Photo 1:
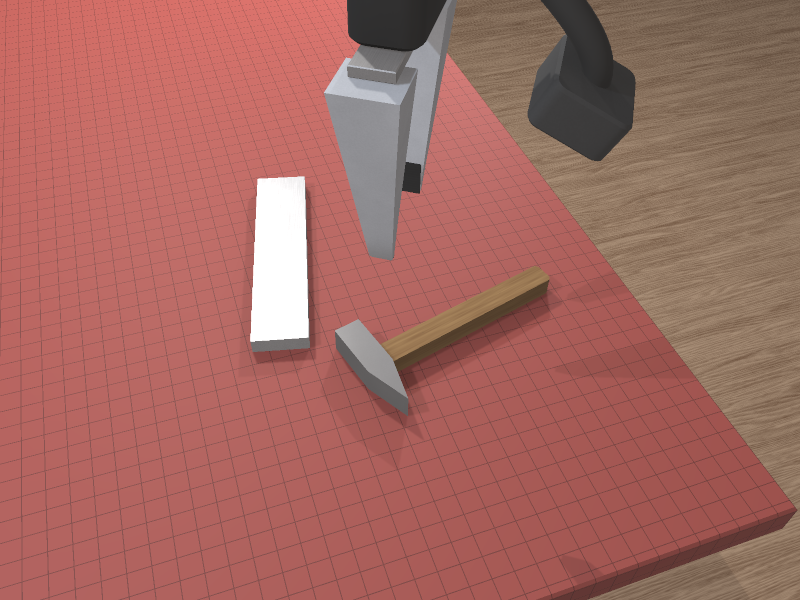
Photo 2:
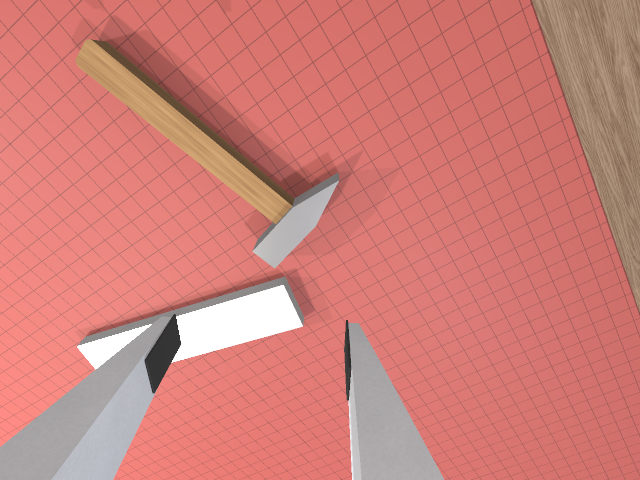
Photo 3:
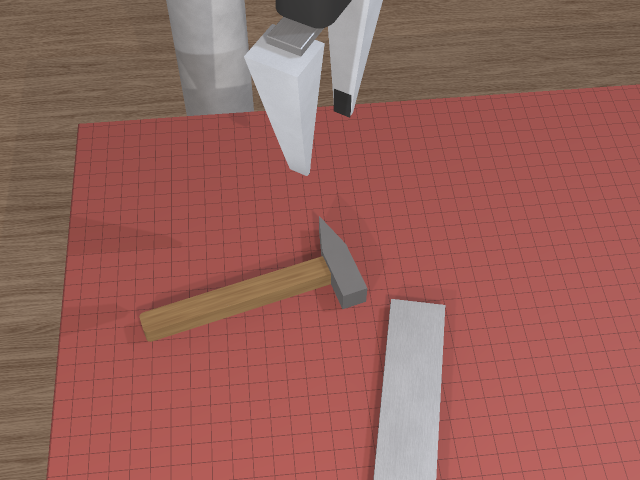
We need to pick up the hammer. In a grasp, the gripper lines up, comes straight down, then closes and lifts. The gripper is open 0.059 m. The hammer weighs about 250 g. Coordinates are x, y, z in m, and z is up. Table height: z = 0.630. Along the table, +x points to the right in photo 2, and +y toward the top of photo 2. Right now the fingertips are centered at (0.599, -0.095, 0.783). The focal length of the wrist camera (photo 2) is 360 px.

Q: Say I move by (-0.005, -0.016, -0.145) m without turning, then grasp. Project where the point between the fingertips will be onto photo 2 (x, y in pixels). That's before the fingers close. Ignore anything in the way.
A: (291, 219)

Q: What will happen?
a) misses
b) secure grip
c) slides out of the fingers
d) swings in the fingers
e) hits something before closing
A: b
